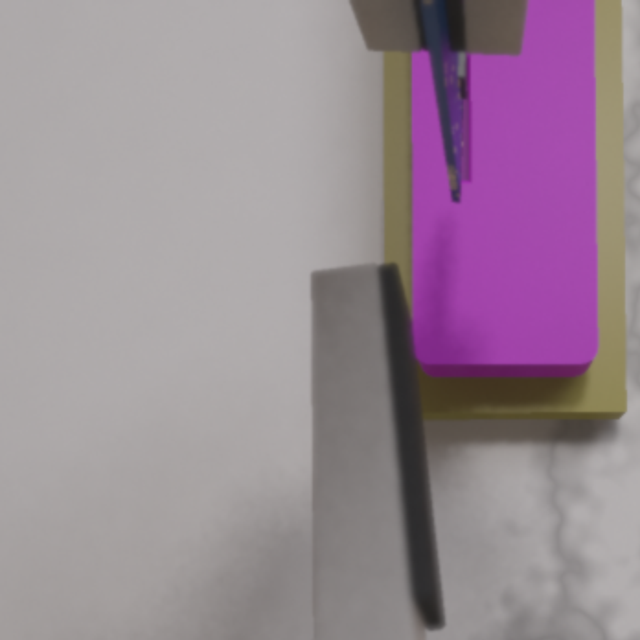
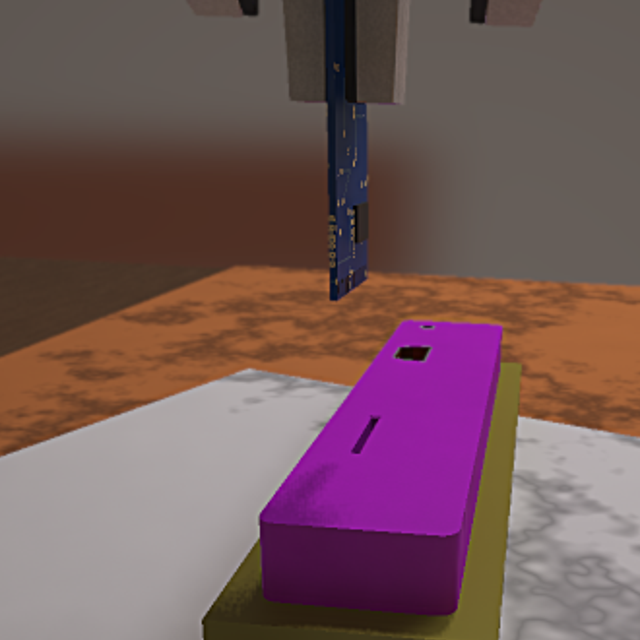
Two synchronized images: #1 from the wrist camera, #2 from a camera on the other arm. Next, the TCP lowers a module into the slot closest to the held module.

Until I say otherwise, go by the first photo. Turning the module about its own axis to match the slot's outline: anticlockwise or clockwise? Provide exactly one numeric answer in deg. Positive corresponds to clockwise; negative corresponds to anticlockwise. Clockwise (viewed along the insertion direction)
-2
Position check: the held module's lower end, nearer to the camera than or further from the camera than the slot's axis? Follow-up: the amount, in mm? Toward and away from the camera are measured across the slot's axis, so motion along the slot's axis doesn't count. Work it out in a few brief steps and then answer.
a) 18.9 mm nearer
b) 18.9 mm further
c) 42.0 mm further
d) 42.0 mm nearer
The first photo: tip at (458, 127), slot at (463, 118)
The second photo: tip at (349, 290), slot at (364, 433)
Let g be the gap along the axis, d the offset away from the first photo's camera, and s the offset to the right in the first photo
s ≈ -1.3 mm
In the first photo it looks -1.4 mm out along the axis: 0.4 g + 0.92 d + 0.01 s = -1.4
In the second photo it looks 31.3 mm out along the axis: 0.94 g + 0.34 d - 0.04 s = 31.3
Solving: g = 40.1 mm, d = -18.9 mm
Answer: a
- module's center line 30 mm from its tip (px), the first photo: (448, 40)
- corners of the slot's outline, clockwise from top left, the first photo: (458, 56), (468, 57), (469, 180), (459, 180)
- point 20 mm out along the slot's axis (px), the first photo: (459, 75)
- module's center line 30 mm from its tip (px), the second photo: (348, 146)
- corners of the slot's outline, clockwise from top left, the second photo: (371, 416), (378, 416), (358, 452), (349, 452)
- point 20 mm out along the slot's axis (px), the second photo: (364, 357)
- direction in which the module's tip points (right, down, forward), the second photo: [-0.03, 0.95, 0.32]
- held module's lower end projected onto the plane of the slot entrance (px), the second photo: (351, 460)
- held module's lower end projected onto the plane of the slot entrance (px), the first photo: (466, 204)
